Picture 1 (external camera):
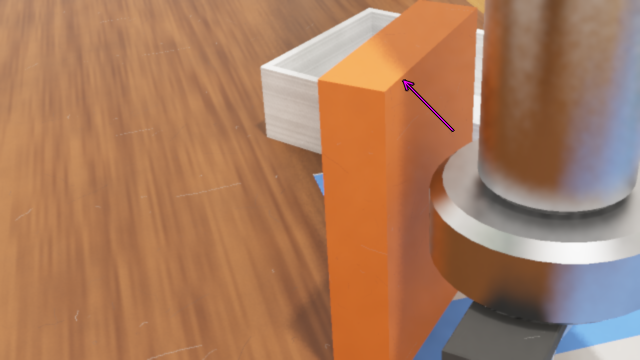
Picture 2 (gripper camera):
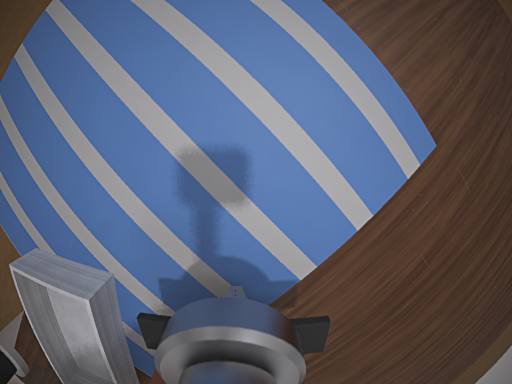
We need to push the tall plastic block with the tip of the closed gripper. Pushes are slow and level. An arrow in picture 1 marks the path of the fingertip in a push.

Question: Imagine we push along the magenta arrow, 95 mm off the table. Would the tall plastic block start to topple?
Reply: Yes
